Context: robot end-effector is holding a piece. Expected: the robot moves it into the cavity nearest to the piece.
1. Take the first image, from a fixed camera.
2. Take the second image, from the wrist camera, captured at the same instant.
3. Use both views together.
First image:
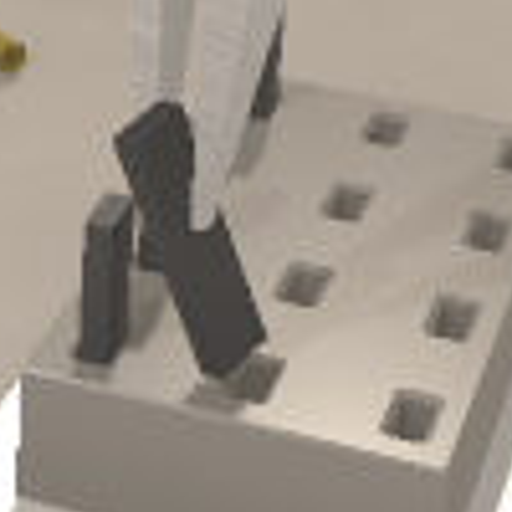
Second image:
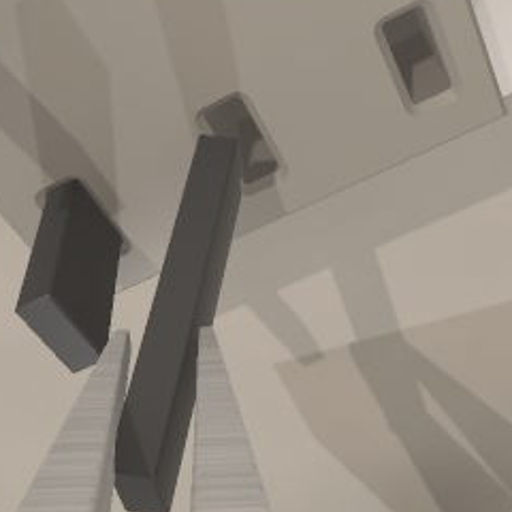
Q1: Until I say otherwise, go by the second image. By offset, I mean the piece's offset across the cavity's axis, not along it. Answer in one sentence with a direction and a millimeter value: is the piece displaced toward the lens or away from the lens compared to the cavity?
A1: It is displaced 2 mm away from the lens.
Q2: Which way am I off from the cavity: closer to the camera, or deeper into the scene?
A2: Deeper into the scene.
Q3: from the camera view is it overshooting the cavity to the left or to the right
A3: to the left
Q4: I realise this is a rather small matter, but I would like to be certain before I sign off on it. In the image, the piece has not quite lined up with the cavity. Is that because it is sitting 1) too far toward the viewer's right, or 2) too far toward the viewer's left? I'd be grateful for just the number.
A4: 2
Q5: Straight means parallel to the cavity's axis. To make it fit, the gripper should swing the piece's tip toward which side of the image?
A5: Left
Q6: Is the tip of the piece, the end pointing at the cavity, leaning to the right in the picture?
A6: Yes
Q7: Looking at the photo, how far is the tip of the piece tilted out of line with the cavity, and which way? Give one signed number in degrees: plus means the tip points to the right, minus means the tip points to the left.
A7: 13°
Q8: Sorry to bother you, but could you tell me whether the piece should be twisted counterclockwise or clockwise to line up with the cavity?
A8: Counterclockwise
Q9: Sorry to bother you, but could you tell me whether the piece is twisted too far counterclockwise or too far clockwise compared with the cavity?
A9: Clockwise
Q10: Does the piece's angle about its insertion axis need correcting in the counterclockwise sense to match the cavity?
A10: Yes.
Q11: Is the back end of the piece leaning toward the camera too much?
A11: No
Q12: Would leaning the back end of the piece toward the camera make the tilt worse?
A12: No
